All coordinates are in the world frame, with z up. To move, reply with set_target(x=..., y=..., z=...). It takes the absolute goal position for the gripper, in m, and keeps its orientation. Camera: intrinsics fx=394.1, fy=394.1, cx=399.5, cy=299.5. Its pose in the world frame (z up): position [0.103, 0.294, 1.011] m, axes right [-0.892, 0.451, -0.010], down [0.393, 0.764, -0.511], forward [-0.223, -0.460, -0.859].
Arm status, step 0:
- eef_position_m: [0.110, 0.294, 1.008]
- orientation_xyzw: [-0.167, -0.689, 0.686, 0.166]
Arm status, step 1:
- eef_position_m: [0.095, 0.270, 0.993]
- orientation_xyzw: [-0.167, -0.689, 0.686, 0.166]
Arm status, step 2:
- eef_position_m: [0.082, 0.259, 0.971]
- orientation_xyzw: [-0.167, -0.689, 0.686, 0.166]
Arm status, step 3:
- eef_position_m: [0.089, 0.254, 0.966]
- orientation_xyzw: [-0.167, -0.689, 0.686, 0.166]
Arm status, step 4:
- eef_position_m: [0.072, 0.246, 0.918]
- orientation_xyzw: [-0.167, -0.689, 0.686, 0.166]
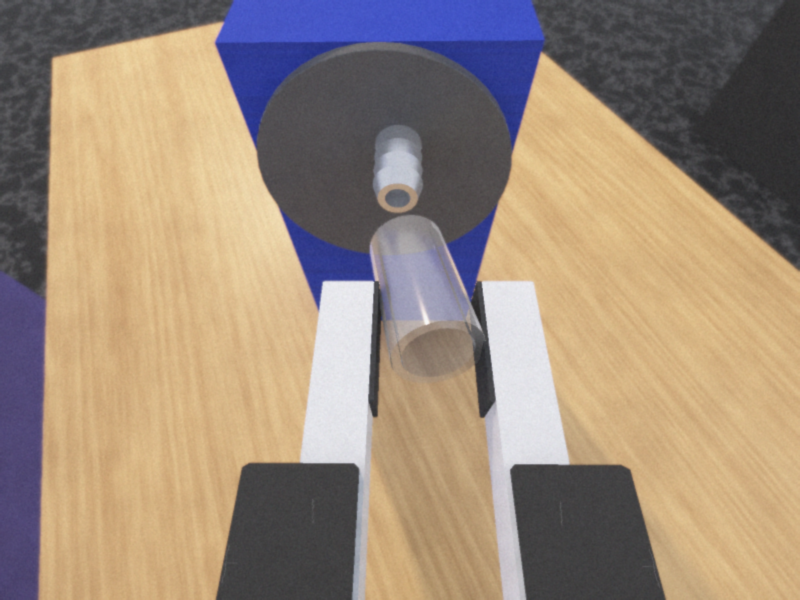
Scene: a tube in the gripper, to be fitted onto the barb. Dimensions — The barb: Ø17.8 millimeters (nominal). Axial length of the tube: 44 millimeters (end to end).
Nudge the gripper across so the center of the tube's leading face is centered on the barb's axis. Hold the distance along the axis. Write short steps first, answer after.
Now at [0.072, 0.246, 0.918]
Move by [0.003, -0.001, -0.001]
x: 0.072 + 0.003 = 0.075
y: 0.246 - 0.001 = 0.245
z: 0.918 - 0.001 = 0.917
Answer: set_target(x=0.075, y=0.245, z=0.917)

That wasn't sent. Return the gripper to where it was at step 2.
set_target(x=0.082, y=0.259, z=0.971)
